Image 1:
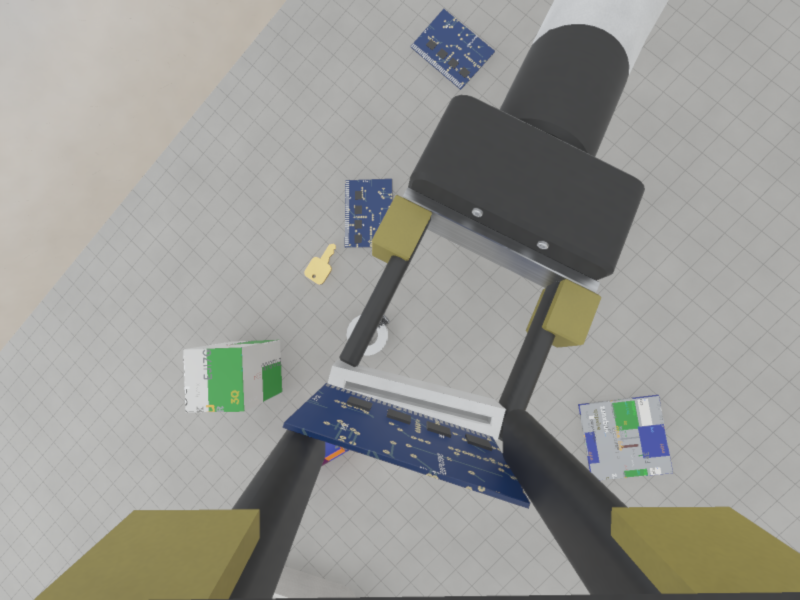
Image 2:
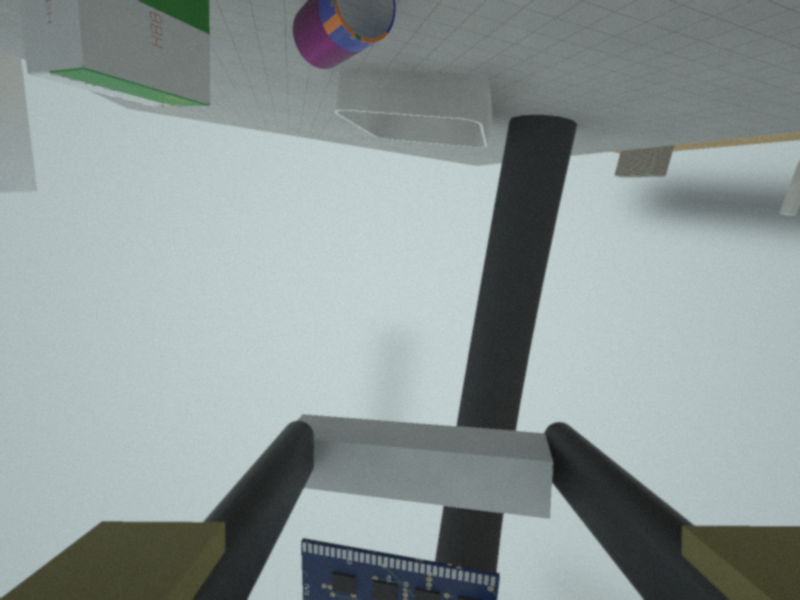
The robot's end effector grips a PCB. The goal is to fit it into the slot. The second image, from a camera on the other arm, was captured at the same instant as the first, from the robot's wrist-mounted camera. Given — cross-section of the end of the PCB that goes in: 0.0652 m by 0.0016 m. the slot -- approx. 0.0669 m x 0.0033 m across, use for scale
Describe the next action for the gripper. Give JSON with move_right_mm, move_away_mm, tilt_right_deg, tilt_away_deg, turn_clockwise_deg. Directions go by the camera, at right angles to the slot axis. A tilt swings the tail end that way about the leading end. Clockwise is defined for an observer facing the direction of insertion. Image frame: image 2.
{"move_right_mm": 7.2, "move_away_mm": 0.5, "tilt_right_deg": 4, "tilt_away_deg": -2, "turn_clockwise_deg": -3}
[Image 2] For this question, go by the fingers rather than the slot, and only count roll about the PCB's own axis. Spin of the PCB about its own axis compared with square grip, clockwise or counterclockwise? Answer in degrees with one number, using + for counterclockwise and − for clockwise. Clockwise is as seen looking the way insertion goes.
-17
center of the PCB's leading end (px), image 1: (408, 411)
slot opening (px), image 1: (418, 403)
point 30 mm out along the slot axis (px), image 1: (425, 426)
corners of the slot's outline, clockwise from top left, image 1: (345, 381), (492, 417), (490, 425), (343, 388)
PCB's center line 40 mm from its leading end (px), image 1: (405, 455)
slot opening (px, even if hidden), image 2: (416, 486)
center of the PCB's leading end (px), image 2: (396, 556)
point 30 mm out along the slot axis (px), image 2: (419, 567)
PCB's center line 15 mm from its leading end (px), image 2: (395, 592)
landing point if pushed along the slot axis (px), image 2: (393, 488)
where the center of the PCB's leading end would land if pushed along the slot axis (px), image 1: (404, 394)
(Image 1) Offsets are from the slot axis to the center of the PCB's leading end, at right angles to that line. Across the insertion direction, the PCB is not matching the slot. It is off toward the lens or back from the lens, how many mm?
Toward the lens, 5.2 mm.
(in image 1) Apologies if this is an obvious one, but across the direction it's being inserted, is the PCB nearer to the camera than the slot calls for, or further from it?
nearer
